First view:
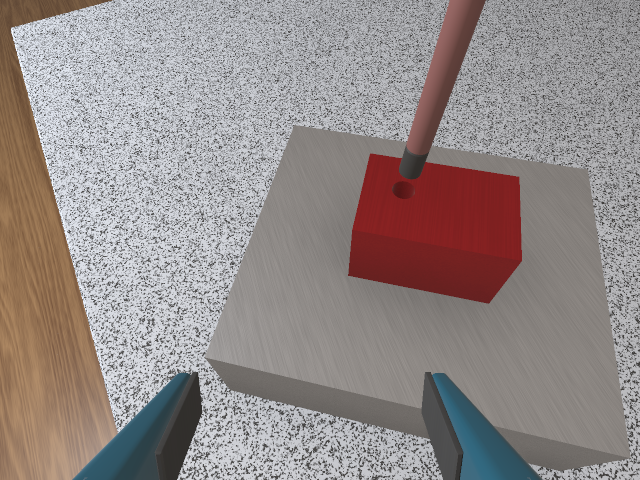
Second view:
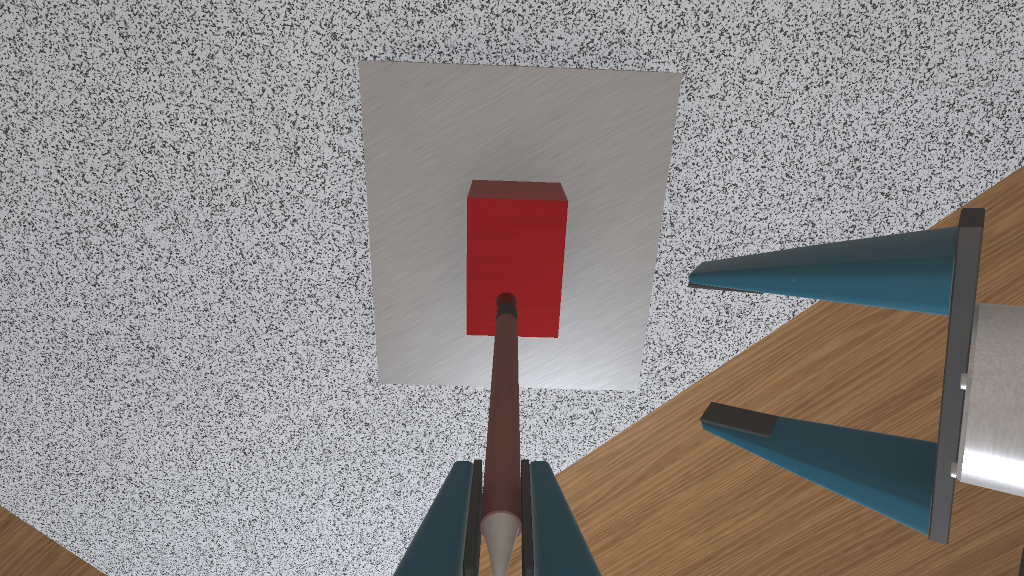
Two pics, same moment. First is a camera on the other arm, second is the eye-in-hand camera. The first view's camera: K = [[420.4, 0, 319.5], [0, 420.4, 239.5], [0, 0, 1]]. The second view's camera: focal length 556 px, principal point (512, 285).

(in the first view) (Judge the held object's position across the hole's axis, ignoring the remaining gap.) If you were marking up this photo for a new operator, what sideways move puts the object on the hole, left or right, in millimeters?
Left, 0.6 mm

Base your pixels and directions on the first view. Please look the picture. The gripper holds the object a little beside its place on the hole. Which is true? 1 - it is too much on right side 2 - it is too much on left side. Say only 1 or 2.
1

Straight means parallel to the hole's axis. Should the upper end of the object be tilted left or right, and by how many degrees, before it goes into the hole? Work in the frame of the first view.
Left, 4 degrees
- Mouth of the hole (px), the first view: (403, 189)
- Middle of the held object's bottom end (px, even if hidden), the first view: (409, 172)
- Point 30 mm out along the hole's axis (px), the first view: (416, 135)
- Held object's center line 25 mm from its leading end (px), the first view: (426, 123)
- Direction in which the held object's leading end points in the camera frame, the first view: [-0.05, 0.54, 0.84]
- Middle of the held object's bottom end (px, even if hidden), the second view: (506, 311)
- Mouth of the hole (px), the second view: (506, 302)
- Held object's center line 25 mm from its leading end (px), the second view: (506, 334)
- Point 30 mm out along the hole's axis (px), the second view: (505, 332)
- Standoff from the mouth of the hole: 11.1 mm
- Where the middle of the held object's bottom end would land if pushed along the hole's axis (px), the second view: (507, 300)
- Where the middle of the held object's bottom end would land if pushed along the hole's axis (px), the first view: (405, 190)

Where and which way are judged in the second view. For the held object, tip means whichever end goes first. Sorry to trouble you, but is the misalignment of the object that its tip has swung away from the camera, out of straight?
Yes

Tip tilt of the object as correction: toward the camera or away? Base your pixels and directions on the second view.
As correction, the tip should be tilted 4° toward the camera.

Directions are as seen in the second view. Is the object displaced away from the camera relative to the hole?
No

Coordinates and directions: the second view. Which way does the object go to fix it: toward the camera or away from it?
Away from the camera, 0.6 mm.
